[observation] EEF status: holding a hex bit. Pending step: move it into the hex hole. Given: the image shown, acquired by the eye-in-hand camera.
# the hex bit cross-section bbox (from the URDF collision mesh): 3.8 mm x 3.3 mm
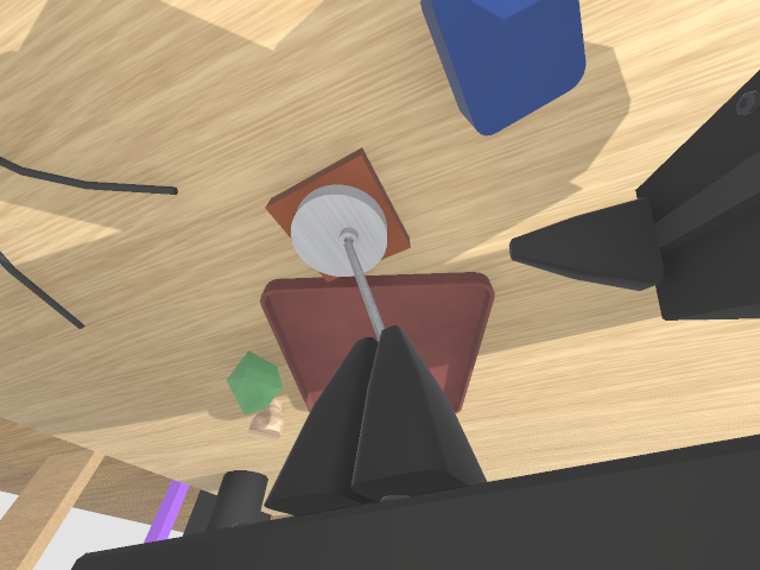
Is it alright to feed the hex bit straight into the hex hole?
No. Swing the hex bit's rear end 20° left and 6° to the near side, pivoting on its tip. Turn it 7° clockwise, as seen from its rear end. Then slide it straight in.
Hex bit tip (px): (347, 243)
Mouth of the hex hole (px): (348, 241)
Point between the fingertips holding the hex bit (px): (380, 338)
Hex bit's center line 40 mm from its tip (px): (374, 316)
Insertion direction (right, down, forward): [0.00, -0.67, 0.74]
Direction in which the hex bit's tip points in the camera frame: [-0.31, -0.75, 0.59]
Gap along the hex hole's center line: 1.6 mm
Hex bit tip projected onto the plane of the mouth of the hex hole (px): (348, 241)
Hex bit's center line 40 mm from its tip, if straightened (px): (338, 308)
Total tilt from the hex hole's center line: 21°
